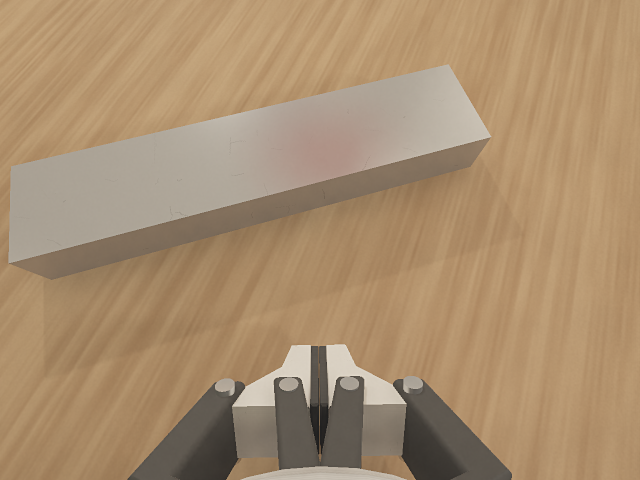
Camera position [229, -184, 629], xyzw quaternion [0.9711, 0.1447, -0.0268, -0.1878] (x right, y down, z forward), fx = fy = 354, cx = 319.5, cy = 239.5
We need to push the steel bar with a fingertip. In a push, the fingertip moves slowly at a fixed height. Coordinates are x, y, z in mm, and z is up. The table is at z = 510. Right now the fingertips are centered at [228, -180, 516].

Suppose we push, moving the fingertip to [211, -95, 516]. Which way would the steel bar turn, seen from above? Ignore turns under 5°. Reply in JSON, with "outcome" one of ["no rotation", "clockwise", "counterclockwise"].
{"outcome": "counterclockwise"}
